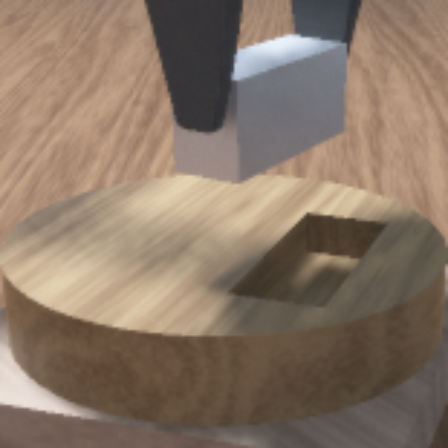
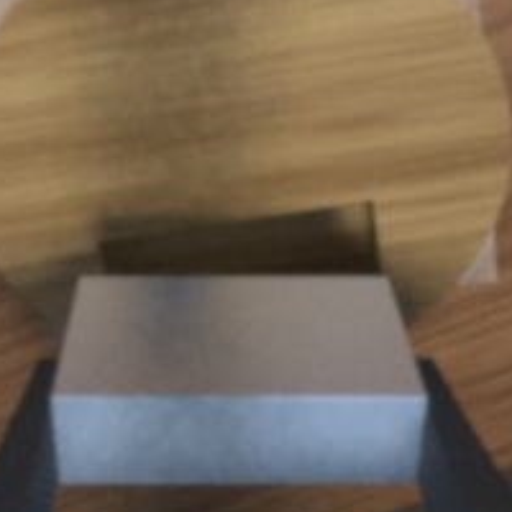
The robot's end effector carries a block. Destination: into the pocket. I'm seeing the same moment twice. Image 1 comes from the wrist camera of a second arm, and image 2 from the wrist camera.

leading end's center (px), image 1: (266, 150)
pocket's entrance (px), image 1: (314, 255)
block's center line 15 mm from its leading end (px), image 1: (265, 92)
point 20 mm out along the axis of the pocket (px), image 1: (316, 183)
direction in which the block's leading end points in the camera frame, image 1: [-0.06, 0.92, 0.39]
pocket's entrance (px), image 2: (242, 265)
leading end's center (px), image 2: (232, 315)
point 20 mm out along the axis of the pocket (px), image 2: (247, 337)
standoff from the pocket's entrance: 28 mm
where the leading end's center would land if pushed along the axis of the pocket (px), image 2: (228, 218)
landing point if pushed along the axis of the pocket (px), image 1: (266, 249)
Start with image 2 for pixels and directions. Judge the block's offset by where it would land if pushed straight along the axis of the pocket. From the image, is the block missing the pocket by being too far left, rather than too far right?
Yes
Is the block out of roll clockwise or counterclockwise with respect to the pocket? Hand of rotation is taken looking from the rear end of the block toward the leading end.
clockwise
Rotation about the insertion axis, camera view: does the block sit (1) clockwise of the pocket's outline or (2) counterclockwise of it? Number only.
1
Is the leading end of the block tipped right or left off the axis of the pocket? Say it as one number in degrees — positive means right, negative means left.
0
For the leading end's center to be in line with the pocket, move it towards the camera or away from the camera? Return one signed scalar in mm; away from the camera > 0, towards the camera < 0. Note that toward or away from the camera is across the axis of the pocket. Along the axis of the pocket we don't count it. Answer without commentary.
13
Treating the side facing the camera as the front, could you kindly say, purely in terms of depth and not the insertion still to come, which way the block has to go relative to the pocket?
Toward the back
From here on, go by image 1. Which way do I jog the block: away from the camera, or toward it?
toward
